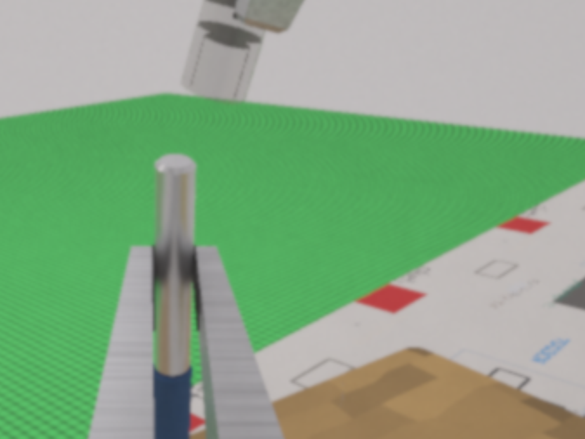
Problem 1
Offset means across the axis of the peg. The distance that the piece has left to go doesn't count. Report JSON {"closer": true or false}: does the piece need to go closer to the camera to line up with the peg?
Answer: {"closer": false}
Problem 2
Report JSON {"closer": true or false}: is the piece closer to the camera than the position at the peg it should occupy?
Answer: {"closer": true}
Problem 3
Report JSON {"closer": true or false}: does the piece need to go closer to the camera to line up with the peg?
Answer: {"closer": false}
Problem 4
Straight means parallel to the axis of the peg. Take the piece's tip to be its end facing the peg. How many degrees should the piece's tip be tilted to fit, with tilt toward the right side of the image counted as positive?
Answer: 13°
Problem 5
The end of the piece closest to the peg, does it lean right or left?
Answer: It leans left.
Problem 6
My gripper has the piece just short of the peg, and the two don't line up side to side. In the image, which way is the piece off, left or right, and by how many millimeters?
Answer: Right, 8 mm
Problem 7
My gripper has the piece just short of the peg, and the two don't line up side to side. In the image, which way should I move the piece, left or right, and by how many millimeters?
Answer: Left, 8 mm
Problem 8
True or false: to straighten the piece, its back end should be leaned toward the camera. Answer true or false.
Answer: true
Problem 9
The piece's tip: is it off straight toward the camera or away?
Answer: Toward, by 3°.
